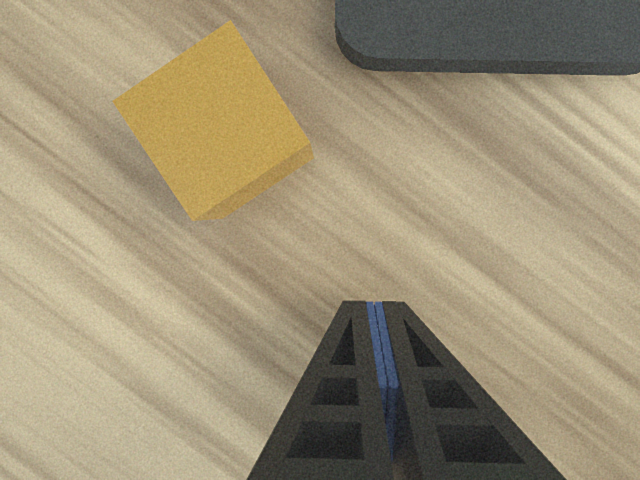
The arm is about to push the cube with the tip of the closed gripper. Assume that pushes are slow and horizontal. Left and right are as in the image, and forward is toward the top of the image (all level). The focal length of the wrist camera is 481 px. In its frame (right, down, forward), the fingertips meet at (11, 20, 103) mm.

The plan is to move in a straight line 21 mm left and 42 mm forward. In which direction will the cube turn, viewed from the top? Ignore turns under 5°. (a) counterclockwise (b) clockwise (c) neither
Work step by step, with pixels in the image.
The push goes from (371, 335) to (274, 138).
In the image, it goes mostly up.
The center of mass is at (226, 133).
The push's line passes right of the center of mass.
Pushing up, right of the center of mass, turns it counterclockwise.
Answer: a
